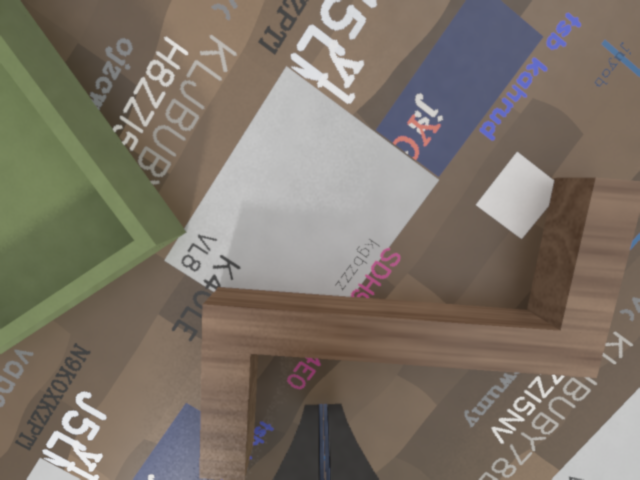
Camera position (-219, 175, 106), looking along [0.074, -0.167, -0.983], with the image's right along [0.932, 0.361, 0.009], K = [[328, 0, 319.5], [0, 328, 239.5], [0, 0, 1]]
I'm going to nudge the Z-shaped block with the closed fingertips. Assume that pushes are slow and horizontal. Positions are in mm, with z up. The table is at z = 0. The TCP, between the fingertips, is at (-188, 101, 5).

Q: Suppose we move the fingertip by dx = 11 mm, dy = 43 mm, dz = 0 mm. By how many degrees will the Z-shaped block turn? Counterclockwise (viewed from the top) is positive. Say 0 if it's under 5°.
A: 0
